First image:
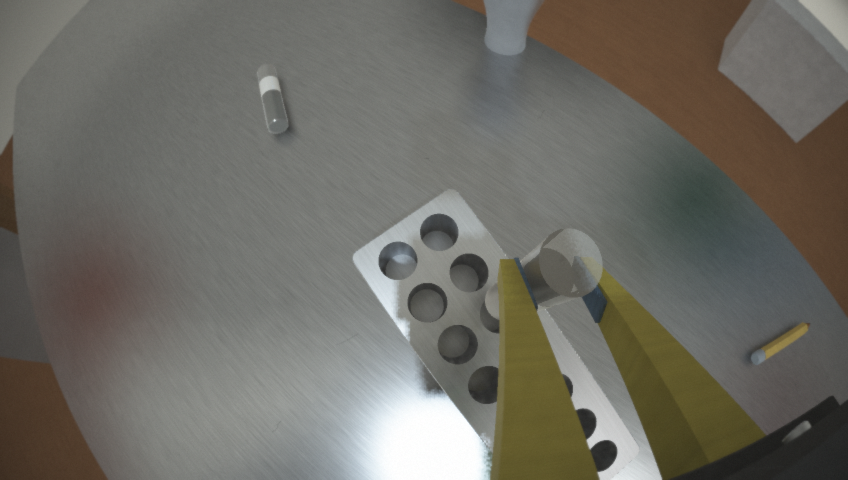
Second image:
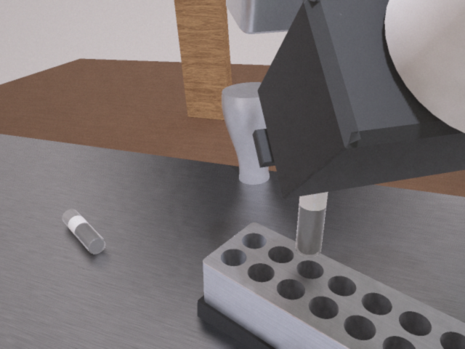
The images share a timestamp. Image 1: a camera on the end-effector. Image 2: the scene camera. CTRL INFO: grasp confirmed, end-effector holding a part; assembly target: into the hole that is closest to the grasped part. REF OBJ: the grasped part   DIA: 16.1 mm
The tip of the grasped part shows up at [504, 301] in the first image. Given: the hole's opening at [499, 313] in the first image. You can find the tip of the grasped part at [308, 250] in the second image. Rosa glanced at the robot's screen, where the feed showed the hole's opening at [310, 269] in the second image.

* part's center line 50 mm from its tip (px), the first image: [546, 277]
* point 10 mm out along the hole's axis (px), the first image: [504, 313]
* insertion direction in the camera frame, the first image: [-0.02, 0.23, 0.97]
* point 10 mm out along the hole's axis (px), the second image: [311, 257]
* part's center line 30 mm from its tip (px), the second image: [312, 209]
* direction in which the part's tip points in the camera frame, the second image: [0.00, 0.89, 0.45]
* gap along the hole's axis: 12 mm
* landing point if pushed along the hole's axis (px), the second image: [306, 264]
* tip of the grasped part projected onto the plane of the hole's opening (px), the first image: [498, 302]
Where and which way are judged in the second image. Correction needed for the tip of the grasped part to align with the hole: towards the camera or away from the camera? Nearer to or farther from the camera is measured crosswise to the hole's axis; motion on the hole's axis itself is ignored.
towards
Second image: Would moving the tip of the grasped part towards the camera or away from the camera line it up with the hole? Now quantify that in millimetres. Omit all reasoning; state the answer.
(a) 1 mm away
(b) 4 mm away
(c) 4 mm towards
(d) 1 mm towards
c
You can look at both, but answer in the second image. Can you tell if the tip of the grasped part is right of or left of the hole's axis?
left
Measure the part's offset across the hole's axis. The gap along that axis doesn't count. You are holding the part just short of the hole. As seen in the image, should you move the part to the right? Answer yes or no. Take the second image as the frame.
Yes
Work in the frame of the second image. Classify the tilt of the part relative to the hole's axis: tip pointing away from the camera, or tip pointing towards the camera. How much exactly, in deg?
towards, 4°
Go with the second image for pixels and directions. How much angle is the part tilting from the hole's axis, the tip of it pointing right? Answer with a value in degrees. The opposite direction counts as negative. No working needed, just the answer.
1
